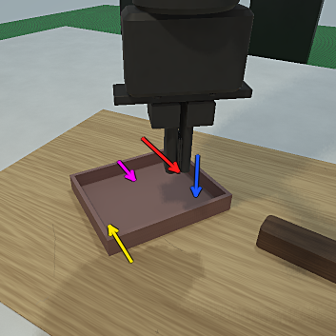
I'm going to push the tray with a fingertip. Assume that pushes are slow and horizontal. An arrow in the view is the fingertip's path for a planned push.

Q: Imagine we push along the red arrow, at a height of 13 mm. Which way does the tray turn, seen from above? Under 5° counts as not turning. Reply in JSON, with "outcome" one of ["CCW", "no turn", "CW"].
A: {"outcome": "CW"}
